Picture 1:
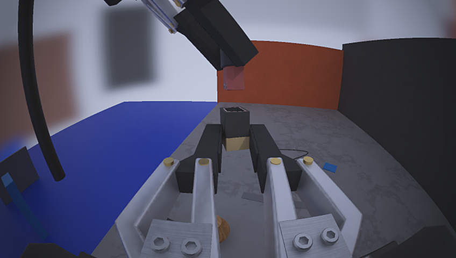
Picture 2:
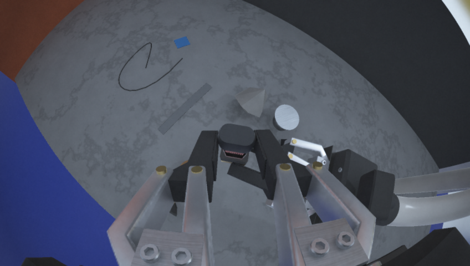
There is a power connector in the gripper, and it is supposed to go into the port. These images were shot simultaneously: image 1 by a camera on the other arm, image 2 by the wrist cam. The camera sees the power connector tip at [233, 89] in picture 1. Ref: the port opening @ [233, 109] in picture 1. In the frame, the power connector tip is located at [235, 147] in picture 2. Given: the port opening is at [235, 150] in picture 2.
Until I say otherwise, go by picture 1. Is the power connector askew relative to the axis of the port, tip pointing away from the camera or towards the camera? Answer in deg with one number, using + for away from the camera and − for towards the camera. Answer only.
0
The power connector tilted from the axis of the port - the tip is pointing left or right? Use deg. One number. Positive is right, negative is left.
0
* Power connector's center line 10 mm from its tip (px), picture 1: [232, 74]
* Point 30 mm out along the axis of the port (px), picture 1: [232, 62]
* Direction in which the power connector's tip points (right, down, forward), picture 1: [0.03, 0.96, 0.26]
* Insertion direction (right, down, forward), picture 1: [0.03, 0.96, 0.26]
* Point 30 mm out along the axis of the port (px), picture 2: [236, 141]
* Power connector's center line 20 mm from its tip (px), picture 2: [236, 140]
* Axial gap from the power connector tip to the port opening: 12.8 mm
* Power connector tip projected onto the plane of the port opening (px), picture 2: [234, 150]
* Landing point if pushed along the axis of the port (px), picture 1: [233, 109]
